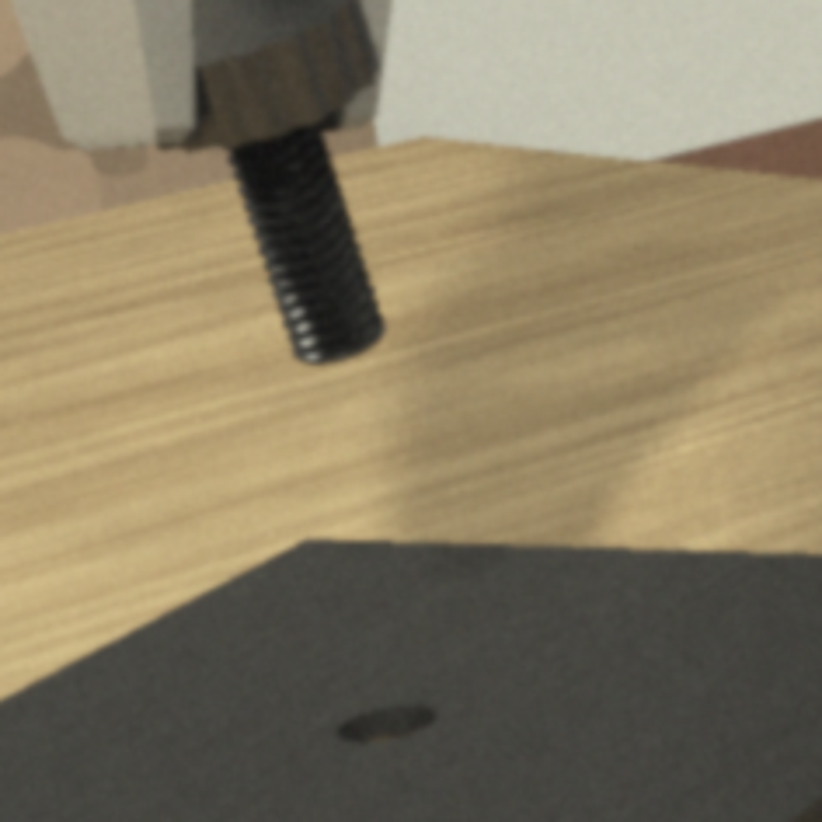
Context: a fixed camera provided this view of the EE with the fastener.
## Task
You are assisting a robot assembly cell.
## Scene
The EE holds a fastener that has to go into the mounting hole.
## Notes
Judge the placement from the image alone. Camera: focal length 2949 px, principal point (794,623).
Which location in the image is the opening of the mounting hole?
(386,723)
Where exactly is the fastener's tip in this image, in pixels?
(340,343)
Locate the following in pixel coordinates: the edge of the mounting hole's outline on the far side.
(383,707)
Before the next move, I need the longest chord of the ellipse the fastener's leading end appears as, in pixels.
96
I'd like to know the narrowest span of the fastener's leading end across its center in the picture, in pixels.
37
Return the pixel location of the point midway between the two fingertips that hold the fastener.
(229,138)
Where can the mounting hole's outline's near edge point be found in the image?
(389,740)
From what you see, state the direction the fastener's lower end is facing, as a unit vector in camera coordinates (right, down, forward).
[0.21, 0.84, 0.51]
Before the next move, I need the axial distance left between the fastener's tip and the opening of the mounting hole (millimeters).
41
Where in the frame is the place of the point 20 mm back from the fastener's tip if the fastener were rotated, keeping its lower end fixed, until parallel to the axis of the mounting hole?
(303,145)
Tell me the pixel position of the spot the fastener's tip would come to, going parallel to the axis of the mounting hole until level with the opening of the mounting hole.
(412,720)
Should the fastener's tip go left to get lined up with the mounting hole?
Yes
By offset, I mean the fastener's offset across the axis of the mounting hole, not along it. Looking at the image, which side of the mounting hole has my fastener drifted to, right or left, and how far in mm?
Right, 3 mm
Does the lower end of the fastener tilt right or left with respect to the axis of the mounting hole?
Right
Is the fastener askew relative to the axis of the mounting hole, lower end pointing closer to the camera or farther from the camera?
Farther
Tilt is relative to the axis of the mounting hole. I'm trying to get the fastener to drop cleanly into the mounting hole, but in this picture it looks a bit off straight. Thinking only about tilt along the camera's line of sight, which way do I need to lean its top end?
Away from the camera
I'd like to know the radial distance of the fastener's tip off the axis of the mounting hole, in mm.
3
